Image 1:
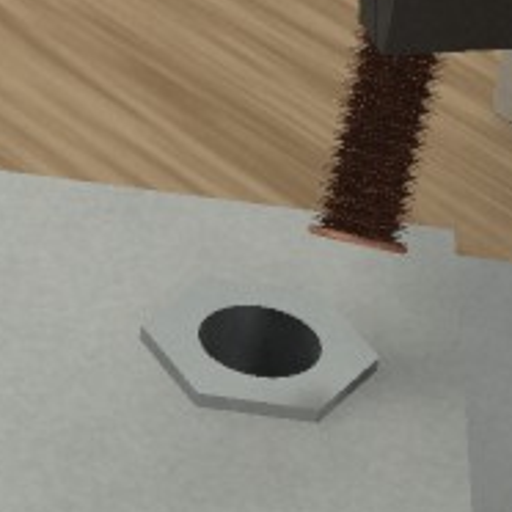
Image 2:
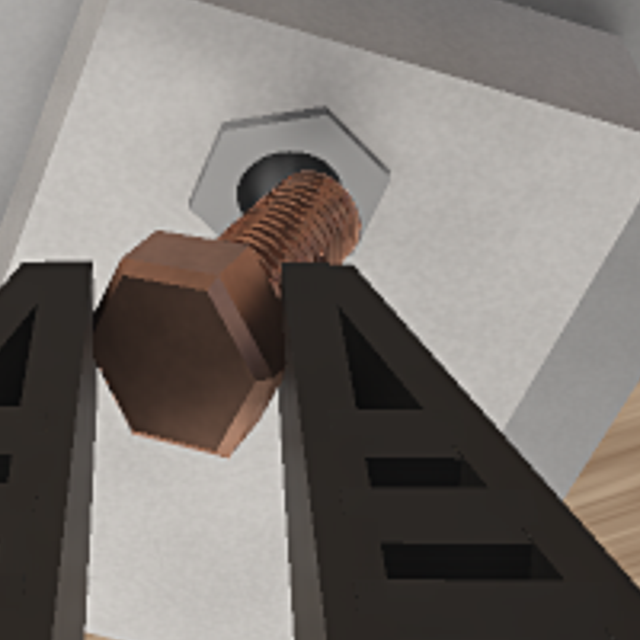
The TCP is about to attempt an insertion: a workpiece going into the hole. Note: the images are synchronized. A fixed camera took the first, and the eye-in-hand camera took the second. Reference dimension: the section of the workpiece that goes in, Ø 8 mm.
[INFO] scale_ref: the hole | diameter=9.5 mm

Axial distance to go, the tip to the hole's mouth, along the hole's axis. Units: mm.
9.7 mm
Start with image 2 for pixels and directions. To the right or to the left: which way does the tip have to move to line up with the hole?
Left
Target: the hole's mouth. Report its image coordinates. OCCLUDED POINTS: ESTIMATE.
[289, 194]
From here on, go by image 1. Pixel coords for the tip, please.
[356, 243]
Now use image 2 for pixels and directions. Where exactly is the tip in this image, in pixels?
[316, 216]
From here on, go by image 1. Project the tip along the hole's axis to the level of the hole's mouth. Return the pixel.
[337, 347]
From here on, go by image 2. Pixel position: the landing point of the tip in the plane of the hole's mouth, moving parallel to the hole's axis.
[306, 141]
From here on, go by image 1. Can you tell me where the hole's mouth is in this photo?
[259, 341]
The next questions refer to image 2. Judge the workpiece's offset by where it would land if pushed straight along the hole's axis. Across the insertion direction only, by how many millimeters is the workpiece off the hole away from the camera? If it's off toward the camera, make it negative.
-5.6 mm
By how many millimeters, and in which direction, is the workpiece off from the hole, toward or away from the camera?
5.6 mm toward the camera
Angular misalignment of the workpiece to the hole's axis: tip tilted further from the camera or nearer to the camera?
Further
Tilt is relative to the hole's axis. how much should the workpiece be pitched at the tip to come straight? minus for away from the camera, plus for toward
+20°
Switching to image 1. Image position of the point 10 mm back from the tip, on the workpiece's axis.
[385, 114]
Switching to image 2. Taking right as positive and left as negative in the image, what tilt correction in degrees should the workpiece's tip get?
-25°
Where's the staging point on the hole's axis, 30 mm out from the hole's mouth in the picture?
[319, 477]
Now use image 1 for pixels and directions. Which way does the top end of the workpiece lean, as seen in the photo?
Right
